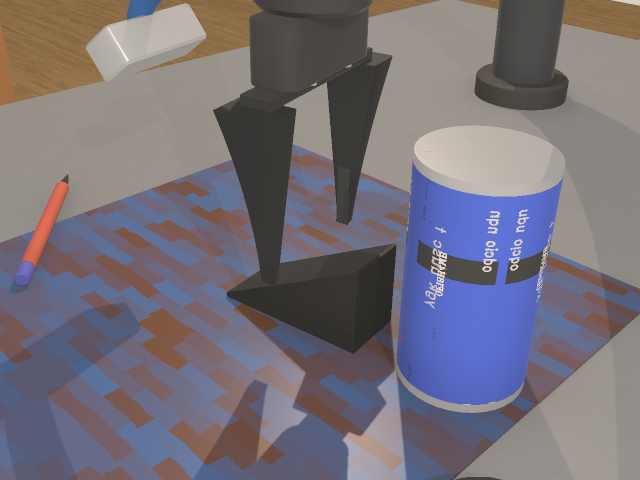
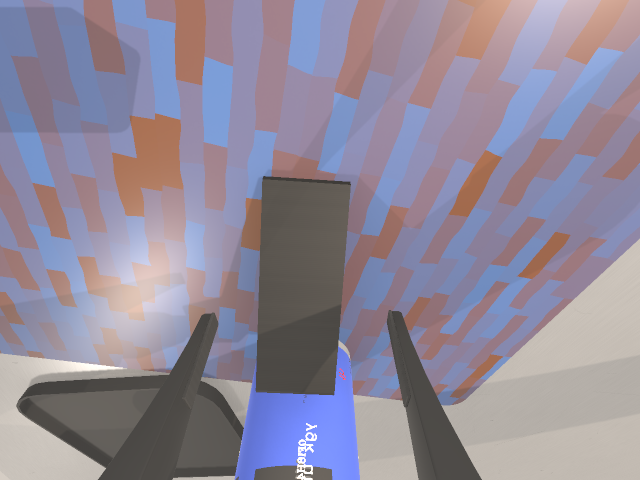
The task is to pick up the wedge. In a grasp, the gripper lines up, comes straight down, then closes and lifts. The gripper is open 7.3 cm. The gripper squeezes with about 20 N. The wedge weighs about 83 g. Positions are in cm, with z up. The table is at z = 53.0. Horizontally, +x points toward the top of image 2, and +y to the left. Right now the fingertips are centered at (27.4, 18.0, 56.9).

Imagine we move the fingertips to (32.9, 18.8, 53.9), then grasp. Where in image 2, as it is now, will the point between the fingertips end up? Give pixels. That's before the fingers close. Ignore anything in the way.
(282, 165)

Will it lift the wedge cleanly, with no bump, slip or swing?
No.
